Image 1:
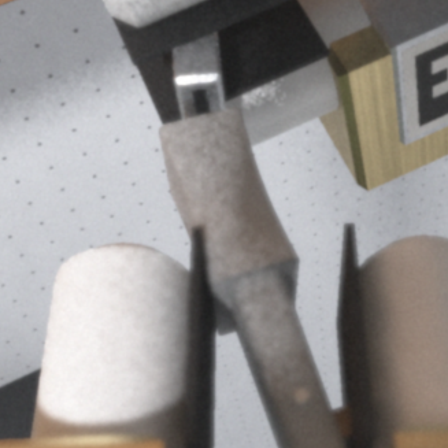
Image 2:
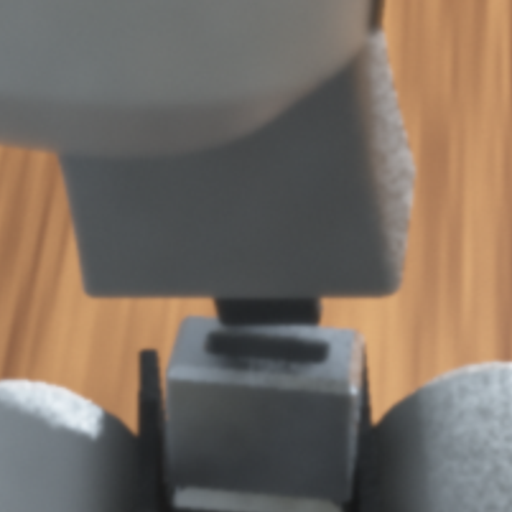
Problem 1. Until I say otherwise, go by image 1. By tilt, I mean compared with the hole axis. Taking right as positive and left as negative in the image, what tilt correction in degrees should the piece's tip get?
13.0°
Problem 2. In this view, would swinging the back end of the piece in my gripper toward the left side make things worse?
No
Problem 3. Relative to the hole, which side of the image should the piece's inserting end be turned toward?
Right
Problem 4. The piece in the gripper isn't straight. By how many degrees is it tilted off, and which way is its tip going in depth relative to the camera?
7.4°, tip toward the camera
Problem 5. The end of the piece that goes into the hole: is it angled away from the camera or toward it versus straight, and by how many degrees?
Toward the camera, 7.4°
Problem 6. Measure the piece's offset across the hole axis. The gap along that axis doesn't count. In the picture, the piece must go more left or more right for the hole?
More right
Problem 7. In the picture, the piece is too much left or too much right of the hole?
Too much left
